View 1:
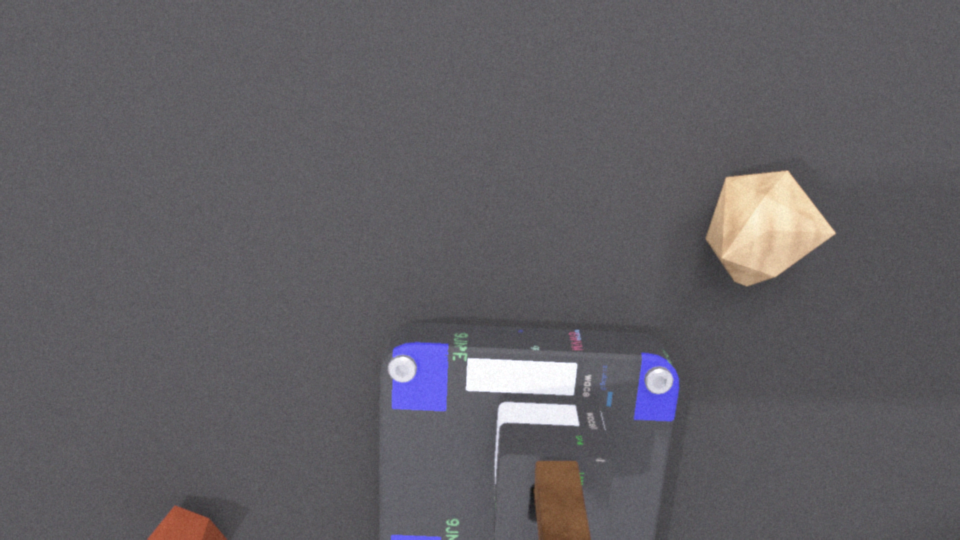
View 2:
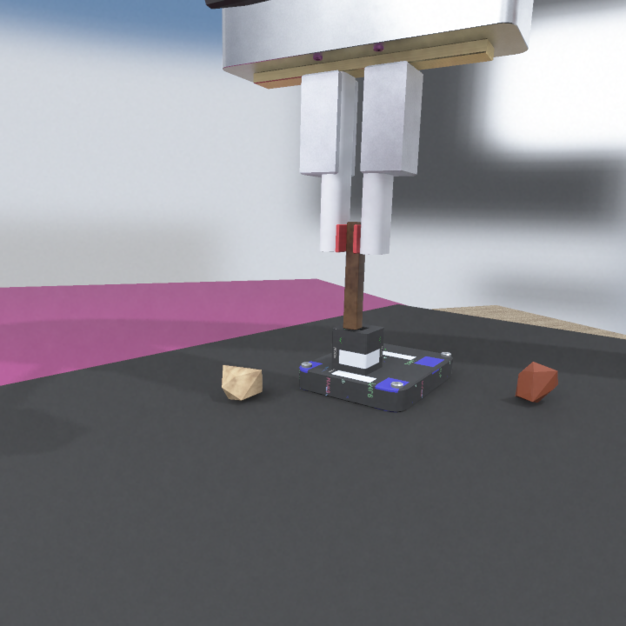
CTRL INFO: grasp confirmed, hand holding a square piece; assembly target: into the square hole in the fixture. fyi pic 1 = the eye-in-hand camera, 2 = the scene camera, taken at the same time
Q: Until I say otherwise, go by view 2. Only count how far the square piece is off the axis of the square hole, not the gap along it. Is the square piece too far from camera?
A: No

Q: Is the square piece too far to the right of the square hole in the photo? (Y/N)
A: N

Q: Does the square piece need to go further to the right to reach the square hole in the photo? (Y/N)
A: Y
